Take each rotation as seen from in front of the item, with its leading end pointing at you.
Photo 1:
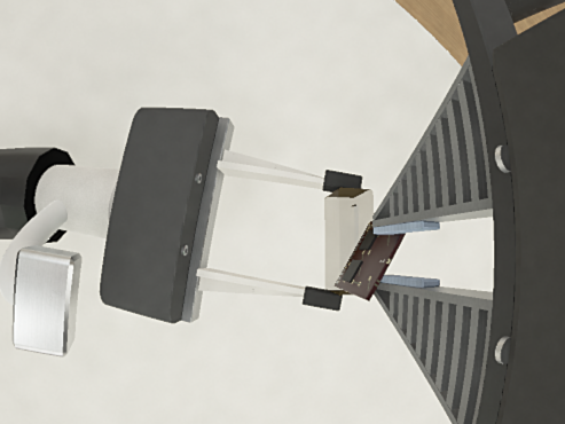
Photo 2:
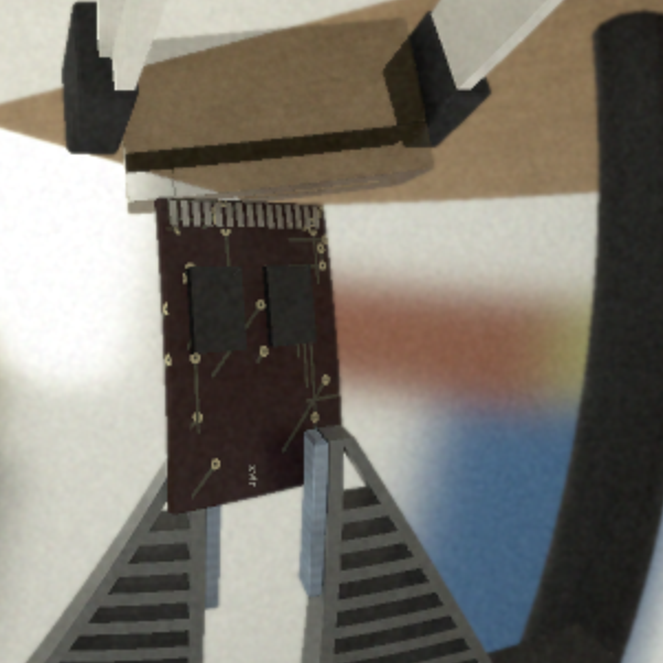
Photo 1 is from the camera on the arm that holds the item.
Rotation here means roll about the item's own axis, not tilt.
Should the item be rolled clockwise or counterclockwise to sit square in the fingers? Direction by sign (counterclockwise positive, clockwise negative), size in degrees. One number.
-30
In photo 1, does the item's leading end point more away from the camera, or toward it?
Away
